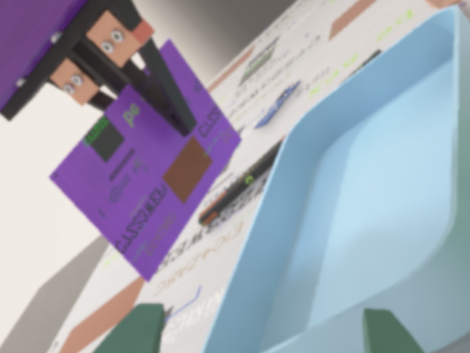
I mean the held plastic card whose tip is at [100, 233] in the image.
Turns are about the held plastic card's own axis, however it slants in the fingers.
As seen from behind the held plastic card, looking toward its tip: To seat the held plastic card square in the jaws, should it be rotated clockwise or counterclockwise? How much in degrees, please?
clockwise, 13.0°
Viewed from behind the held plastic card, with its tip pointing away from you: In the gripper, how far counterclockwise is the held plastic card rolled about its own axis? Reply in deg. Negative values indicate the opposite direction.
13.0
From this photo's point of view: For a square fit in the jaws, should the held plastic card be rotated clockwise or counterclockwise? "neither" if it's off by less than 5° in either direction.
counterclockwise
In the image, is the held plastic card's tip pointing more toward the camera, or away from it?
toward
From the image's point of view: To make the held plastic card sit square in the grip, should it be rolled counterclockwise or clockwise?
counterclockwise
